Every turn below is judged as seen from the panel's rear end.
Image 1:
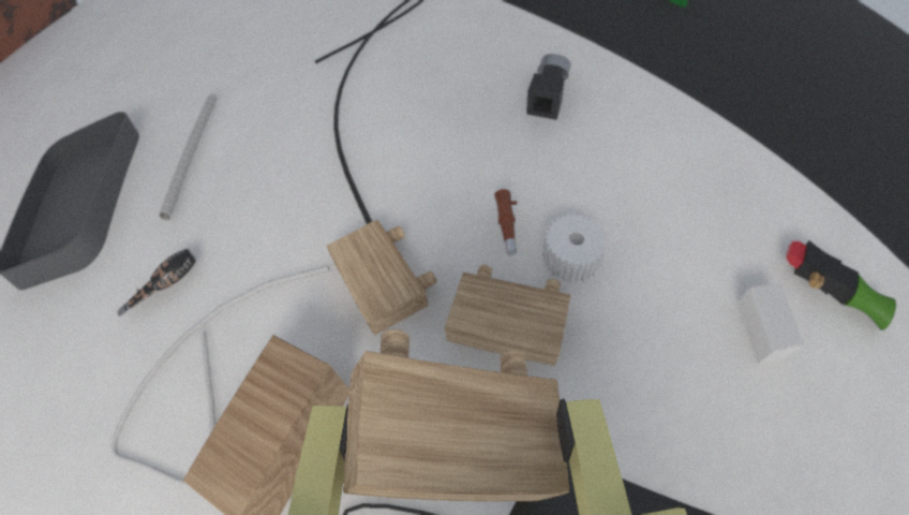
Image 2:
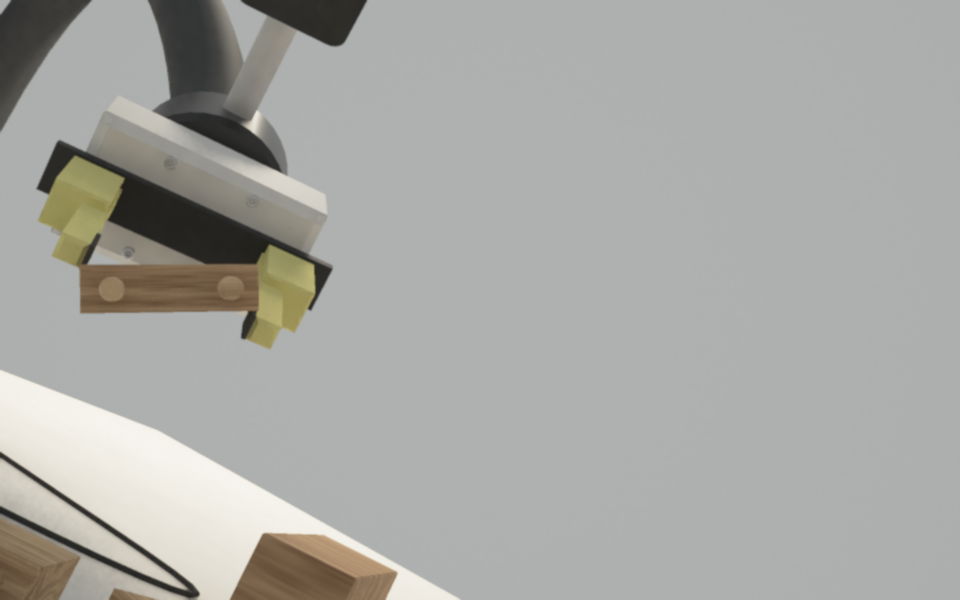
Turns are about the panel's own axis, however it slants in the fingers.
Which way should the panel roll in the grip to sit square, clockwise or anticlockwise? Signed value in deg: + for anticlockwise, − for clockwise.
+25
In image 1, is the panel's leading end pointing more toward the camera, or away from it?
away
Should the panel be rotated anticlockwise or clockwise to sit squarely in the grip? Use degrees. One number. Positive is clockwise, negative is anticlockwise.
-25
